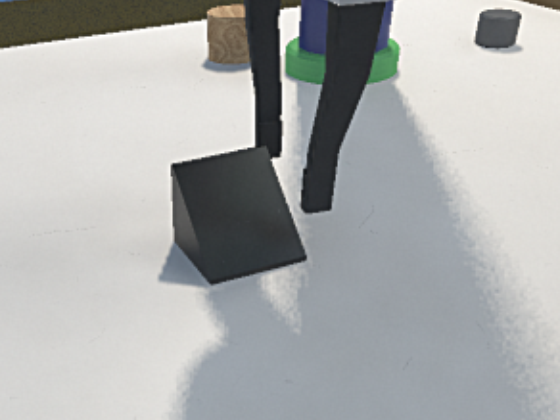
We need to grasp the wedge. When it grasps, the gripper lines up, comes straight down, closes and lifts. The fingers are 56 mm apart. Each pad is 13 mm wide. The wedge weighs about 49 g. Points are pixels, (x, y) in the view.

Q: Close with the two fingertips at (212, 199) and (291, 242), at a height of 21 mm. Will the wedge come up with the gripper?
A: No
